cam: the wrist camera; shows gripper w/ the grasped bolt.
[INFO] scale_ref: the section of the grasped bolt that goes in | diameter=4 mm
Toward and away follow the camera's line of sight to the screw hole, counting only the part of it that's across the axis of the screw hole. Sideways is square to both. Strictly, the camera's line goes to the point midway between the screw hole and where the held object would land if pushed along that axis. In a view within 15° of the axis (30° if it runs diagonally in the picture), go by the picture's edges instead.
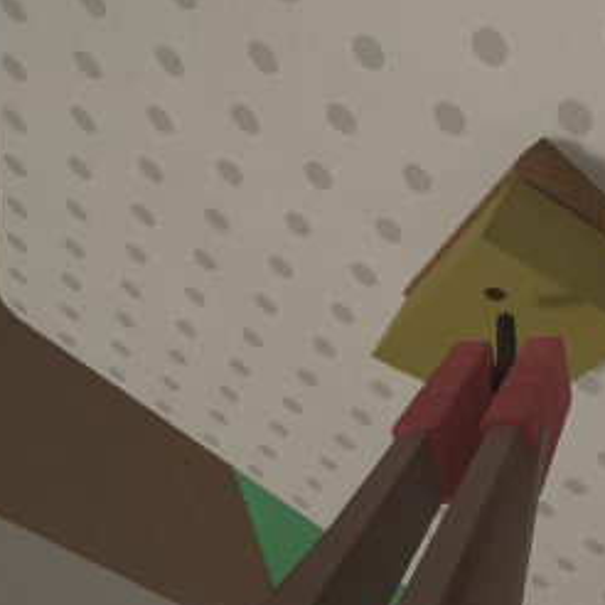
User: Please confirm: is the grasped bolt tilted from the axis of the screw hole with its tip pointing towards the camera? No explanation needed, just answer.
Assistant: no
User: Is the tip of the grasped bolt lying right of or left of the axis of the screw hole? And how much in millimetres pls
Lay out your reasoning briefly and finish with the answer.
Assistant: Tip at (505, 320), screw hole at (496, 295)
Gap along the axis ≈ 6.9 mm
Pushed straight in, it lands at (515, 297)
Its miss has a component of 18.5 px right
Scale that way ≈ 4.29 px/mm
Offset = 18.5 / 4.29 = 4.3 mm
Final answer: right, 4.3 mm
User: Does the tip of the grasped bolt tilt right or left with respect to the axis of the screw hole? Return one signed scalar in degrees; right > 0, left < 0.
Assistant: -10
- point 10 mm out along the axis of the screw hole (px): (479, 329)
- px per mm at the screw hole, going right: 4.3
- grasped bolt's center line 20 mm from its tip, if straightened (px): (470, 397)
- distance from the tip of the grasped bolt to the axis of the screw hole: 4.8 mm
